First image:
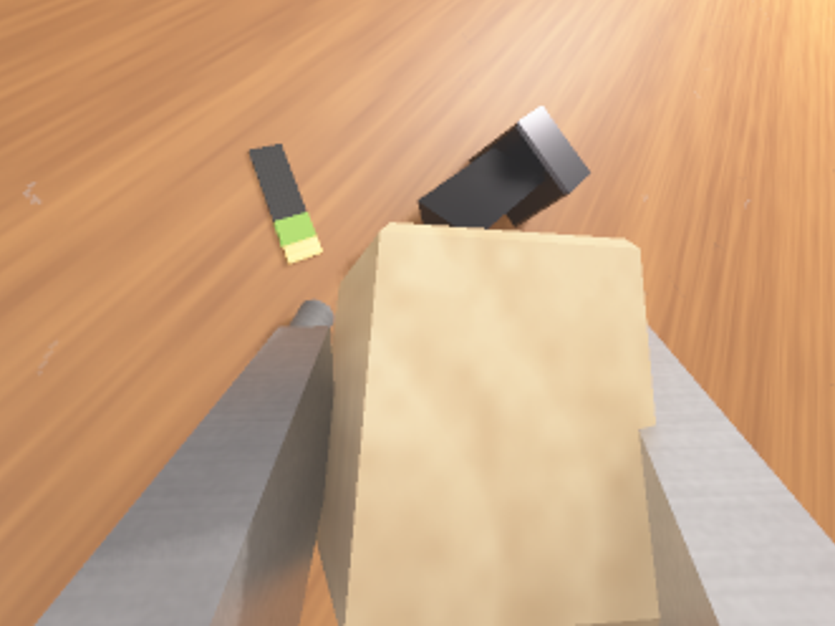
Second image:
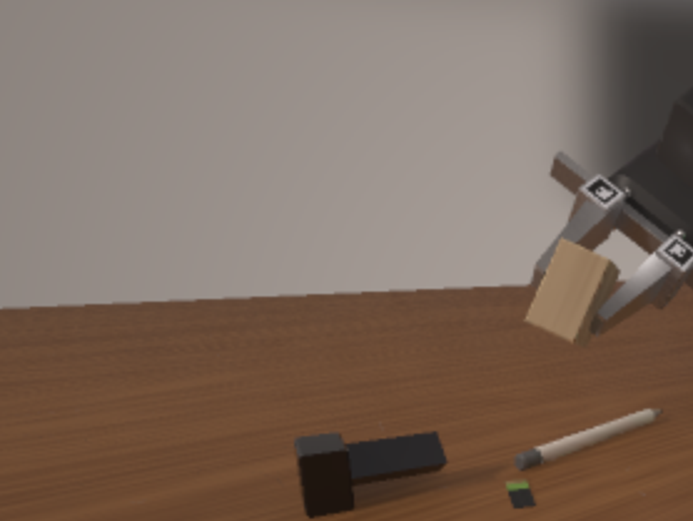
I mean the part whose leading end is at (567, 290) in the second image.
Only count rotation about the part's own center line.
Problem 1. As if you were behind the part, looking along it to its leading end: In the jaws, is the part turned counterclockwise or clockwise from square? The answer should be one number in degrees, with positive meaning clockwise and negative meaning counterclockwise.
14.2
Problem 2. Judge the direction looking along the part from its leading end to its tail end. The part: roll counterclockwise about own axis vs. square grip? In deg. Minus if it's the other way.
14.2
